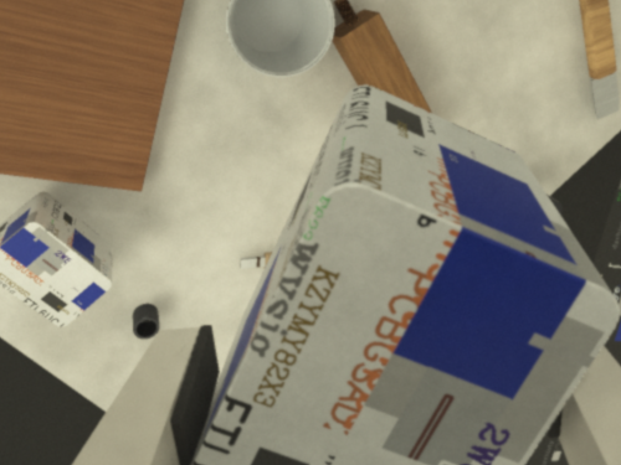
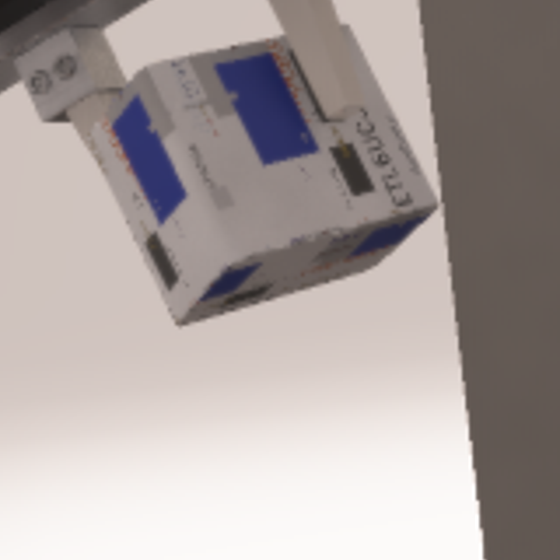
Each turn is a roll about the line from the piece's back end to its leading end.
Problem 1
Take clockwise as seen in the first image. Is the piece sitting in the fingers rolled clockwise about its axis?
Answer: yes
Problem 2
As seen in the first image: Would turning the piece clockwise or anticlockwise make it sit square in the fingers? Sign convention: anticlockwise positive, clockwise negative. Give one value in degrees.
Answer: 28
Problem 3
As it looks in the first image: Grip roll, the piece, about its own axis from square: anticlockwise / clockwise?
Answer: clockwise
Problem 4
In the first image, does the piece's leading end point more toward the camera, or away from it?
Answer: away
